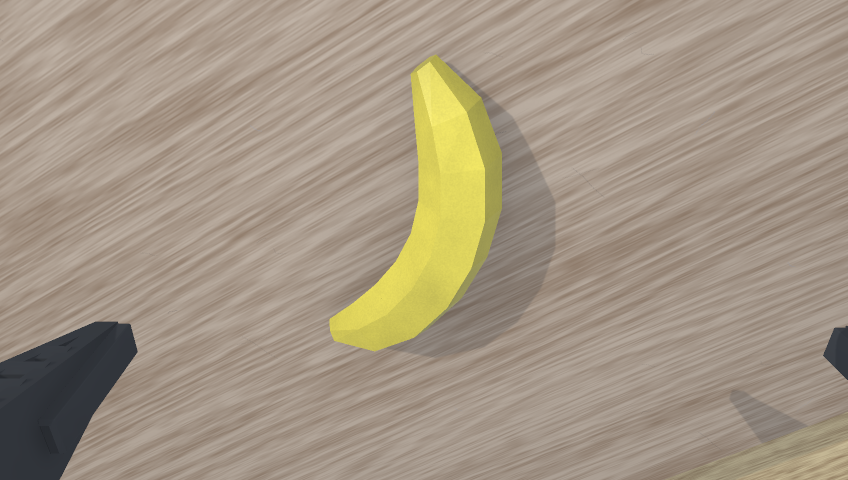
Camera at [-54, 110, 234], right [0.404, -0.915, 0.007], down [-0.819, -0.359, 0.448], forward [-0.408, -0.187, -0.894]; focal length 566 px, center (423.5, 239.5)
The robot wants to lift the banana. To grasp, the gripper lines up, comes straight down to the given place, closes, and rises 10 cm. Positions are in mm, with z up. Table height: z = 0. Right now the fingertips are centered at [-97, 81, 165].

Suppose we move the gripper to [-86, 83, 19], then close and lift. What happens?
The fingers miss it, and close on air.
